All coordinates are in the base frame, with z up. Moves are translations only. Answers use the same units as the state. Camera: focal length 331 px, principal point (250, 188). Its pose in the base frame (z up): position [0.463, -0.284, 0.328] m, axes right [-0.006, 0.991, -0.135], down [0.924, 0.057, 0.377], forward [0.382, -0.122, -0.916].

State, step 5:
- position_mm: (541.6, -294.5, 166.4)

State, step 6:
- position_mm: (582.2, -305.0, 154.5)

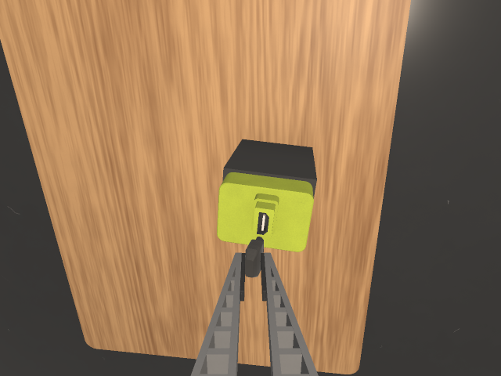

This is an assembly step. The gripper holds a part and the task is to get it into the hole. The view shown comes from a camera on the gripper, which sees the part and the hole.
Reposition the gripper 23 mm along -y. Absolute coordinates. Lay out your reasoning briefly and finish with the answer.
Now at (582.2, -305.0, 154.5)
Move by (0.0, -23.0, 0.0)
x: 582.2 + 0.0 = 582.2
y: -305.0 - 23.0 = -328.0
z: 154.5 + 0.0 = 154.5
So: (582.2, -328.0, 154.5)
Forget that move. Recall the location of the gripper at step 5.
(541.6, -294.5, 166.4)
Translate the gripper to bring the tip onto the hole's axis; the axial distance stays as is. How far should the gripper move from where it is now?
(-15.5, 1.1, 0.0)
